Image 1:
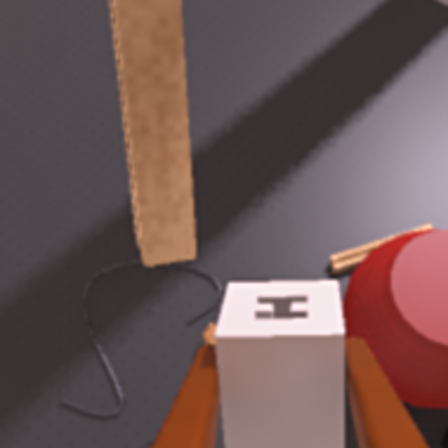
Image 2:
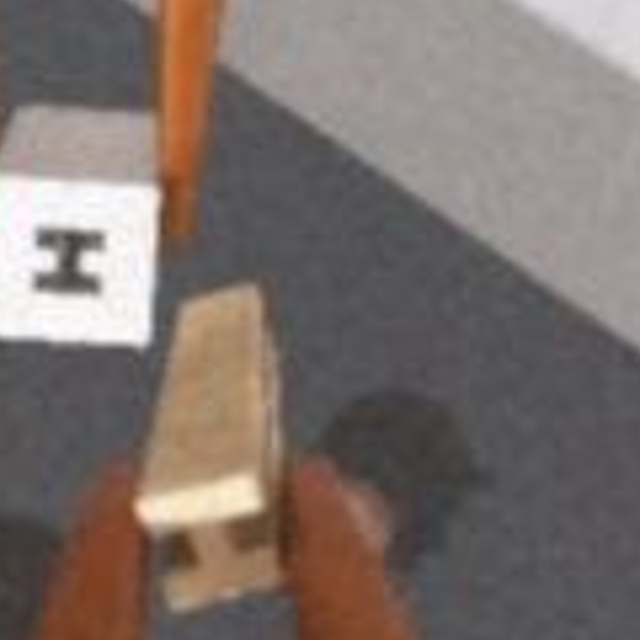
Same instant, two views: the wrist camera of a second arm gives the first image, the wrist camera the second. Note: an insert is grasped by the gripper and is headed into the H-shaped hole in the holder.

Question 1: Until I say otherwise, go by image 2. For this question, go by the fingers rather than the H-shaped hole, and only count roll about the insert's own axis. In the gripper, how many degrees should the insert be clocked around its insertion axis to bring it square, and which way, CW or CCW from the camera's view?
14° CW
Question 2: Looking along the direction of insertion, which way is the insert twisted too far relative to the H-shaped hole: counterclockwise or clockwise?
counterclockwise
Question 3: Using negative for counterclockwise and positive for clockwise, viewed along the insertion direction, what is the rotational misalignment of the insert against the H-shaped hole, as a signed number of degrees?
-21°
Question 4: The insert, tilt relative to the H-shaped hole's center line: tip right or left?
right
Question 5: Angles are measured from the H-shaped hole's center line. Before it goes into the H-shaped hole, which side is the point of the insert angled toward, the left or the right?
It's angled toward the right.
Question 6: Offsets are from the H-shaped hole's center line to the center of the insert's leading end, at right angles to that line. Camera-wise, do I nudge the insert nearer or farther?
nearer
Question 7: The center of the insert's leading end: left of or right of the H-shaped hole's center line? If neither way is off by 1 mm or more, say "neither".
right
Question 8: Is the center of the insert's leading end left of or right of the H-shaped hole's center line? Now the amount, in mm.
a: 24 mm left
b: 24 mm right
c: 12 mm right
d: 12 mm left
b
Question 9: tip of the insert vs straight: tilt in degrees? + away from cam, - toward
+9°
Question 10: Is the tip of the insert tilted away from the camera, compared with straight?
Yes
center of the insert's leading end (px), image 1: (166, 250)
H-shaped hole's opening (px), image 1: (281, 306)
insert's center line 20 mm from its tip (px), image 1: (158, 163)
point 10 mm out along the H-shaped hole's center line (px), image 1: (279, 263)
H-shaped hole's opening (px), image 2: (69, 262)
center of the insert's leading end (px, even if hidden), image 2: (229, 327)
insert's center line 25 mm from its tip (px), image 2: (225, 372)
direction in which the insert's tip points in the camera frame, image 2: [0.03, -0.23, 0.97]
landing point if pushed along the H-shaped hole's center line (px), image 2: (226, 298)
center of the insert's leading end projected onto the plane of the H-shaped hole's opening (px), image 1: (171, 300)
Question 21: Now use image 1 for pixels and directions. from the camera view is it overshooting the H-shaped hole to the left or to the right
to the left
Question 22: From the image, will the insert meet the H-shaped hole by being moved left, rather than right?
No
